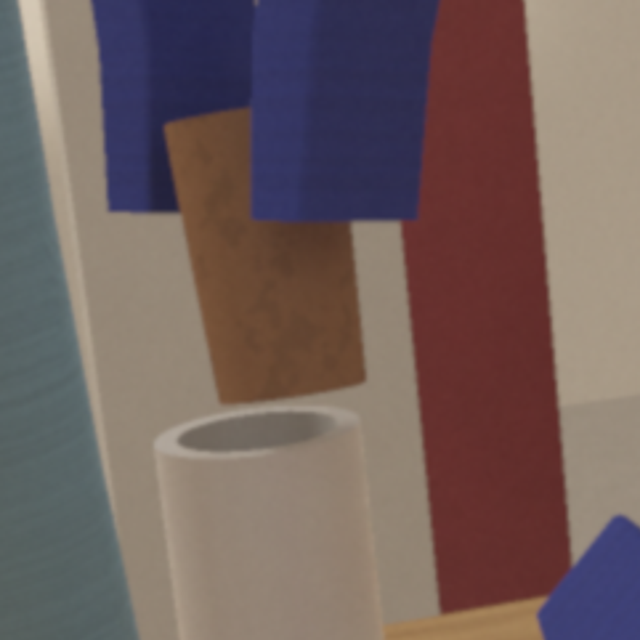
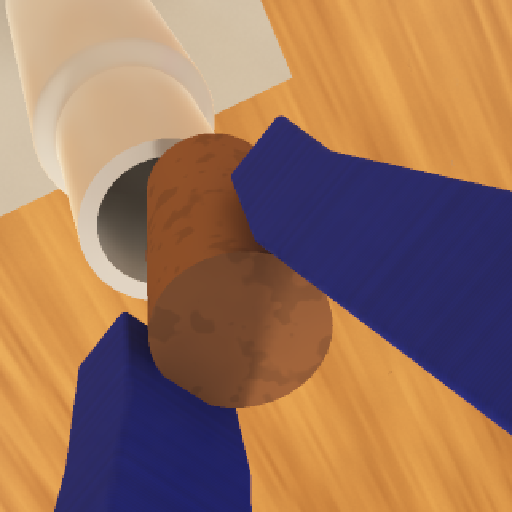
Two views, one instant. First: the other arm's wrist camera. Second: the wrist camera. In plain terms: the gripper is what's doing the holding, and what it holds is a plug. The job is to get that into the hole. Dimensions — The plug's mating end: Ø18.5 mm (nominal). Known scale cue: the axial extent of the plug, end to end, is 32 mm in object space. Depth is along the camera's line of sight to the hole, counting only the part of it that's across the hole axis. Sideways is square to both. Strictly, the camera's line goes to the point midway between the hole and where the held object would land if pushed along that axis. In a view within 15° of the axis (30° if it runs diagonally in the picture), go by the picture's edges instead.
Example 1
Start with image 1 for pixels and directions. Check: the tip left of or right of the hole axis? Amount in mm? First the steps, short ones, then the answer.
Tip at (293, 392), hole at (257, 430)
Gap along the axis ≈ 5.5 mm
Pushed straight in, it lands at (298, 439)
Its miss has a component of 39.9 px right
Scale that way ≈ 8.65 px/mm
Offset = 39.9 / 8.65 = 4.6 mm
Answer: 4.6 mm right
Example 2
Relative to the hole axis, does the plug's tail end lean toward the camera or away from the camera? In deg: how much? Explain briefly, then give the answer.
If it were straight, the plug would be seen about 78° from end-on
It's seen about 86° from end-on
Its tail end leans 86 - 78 = 8° away from the camera, so its tip points toward the camera
Answer: 8 deg away
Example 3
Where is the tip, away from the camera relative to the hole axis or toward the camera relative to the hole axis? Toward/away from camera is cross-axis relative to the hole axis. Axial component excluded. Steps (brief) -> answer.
Image 1: tip at (293, 392), hole at (257, 430)
Image 2: tip at (210, 191), hole at (165, 221)
Let g be the gap along the axis, d the offset away from image 1's camera, and s the offset to the right in image 1
s ≈ 4.6 mm
In image 1 it looks 3.9 mm out along the axis: 0.97 g + 0.23 d = 3.9
In image 2 it looks 7.0 mm across the axis (right is positive): -1.0 d + 0.07 s = 7.0
Solving: g = 5.6 mm, d = -6.7 mm
Answer: Toward
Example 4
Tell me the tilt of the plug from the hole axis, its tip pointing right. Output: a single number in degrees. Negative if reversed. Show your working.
Tip at (293, 392)
30 mm back along its center line: (253, 128)
If it were straight, that would be at (262, 127)
The difference has a component of 9.0 px left
At about 9.01 px/mm, that's 9.0 / 9.01 = 1.0 mm
Its tail end leans asin(1.0 / 30) = 2° that way, so its tip points right
Answer: 2
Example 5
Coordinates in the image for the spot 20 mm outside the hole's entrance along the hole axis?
(237, 262)
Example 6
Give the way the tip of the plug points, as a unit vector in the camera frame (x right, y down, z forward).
[0.14, 0.99, 0.09]
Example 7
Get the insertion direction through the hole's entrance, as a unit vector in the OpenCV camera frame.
[0.10, 0.97, 0.22]
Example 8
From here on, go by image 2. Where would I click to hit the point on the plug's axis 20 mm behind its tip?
(228, 273)
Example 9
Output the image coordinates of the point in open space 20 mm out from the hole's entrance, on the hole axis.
(196, 291)
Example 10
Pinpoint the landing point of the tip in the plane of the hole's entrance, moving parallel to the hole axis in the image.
(202, 175)
